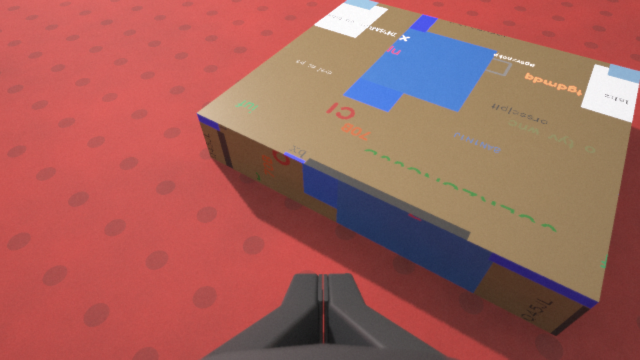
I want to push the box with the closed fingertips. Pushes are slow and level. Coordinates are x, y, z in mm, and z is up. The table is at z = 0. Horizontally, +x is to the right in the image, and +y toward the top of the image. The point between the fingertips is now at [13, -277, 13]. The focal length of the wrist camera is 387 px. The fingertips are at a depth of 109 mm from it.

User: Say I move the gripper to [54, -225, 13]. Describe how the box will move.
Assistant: It slides, and turns counterclockwise by about 10° (seen from above).
